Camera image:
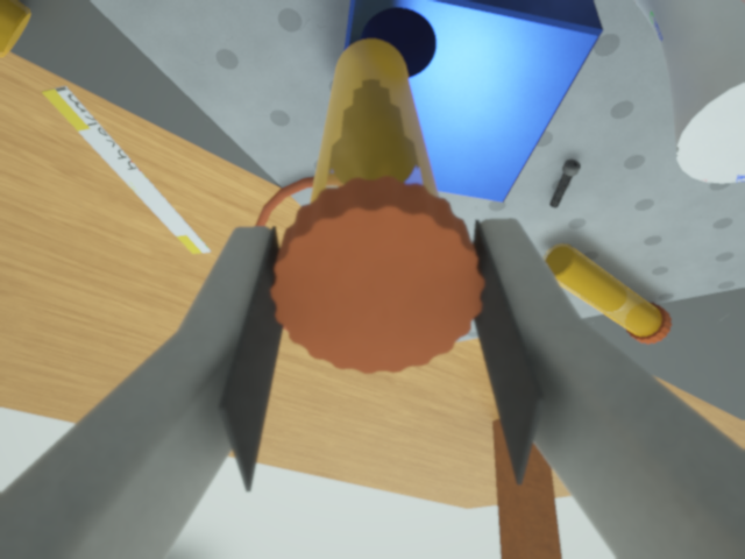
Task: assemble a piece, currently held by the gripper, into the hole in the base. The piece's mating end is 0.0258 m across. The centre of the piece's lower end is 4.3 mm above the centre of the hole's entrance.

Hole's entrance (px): (398, 45)
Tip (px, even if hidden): (370, 77)
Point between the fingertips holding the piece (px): (376, 262)
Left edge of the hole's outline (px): (360, 41)
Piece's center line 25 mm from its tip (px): (371, 98)
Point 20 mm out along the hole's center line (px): (395, 81)
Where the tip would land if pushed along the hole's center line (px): (371, 70)
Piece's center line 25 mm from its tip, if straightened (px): (365, 124)
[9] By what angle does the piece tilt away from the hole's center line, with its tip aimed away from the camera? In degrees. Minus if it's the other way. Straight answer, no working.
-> +21
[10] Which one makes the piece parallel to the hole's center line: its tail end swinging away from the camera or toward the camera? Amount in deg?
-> Away, 21°
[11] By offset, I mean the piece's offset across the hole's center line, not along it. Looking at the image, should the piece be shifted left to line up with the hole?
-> No
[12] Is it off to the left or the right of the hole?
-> left
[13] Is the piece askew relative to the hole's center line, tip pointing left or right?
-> Left
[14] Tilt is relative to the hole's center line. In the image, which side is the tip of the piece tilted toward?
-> Left
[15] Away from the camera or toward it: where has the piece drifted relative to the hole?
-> Away from it
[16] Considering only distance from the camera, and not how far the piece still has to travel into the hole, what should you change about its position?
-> Move it closer to the camera
